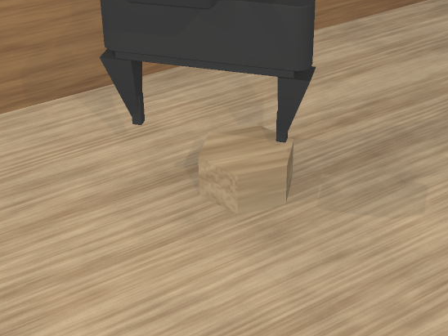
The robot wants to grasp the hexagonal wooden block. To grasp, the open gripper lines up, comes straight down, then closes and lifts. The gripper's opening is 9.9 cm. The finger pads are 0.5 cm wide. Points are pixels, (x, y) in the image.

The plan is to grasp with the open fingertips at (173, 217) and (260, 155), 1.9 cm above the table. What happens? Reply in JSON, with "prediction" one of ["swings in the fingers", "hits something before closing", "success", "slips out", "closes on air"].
{"prediction": "hits something before closing"}
